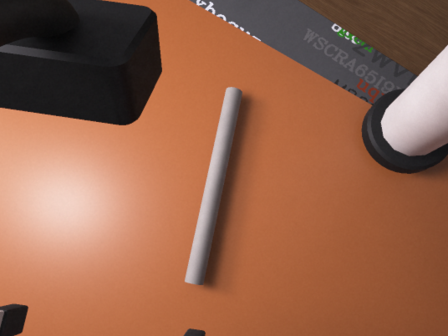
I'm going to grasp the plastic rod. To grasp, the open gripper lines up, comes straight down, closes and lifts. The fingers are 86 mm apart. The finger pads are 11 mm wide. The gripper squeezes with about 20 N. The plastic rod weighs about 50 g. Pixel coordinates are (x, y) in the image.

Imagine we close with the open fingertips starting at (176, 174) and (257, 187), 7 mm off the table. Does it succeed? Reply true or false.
true
